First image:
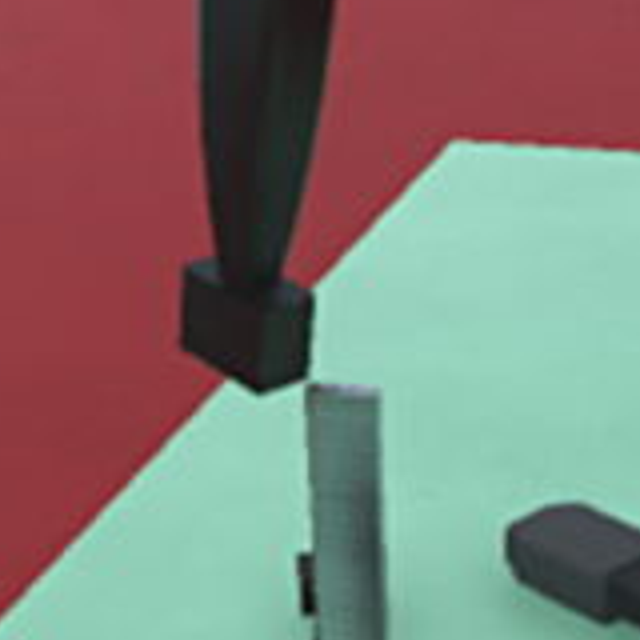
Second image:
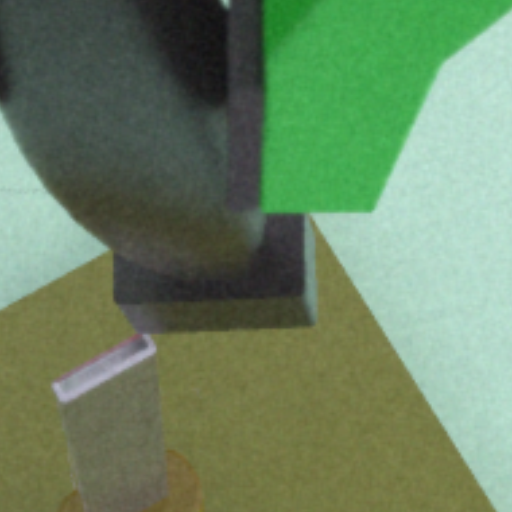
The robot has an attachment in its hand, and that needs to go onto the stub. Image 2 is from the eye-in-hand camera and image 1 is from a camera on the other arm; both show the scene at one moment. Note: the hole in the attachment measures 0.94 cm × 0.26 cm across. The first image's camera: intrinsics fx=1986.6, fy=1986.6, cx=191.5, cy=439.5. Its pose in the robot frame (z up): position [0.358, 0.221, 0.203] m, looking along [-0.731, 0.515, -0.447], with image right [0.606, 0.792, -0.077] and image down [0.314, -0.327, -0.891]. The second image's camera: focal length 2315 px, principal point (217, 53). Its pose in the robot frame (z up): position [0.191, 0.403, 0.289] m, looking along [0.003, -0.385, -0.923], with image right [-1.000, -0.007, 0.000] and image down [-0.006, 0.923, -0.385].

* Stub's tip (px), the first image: (341, 385)
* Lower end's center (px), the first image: (243, 364)
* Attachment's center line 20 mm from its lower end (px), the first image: (253, 205)
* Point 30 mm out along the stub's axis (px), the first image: (329, 134)
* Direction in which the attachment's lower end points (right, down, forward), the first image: [-0.04, 0.86, 0.50]
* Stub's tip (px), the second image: (103, 364)
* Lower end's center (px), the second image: (225, 282)
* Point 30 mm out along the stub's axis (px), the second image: (84, 252)
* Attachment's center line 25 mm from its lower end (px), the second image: (183, 200)
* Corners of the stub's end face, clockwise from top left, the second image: (58, 382), (142, 335), (149, 346), (64, 394)
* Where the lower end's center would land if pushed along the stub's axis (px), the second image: (225, 289)
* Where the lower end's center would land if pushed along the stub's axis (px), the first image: (244, 377)

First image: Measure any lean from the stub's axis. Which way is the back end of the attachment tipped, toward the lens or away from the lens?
Toward the lens

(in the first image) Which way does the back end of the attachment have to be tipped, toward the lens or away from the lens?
Away from the lens

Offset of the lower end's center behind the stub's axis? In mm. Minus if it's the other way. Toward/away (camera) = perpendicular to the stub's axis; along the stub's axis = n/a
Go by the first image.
3.7

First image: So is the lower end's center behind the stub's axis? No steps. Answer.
Yes

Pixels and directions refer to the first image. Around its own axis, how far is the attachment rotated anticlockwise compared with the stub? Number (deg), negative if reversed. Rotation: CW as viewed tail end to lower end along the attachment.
-29

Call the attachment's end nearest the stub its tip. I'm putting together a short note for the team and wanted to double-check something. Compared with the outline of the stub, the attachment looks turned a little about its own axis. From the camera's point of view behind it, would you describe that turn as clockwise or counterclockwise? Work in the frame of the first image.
Clockwise
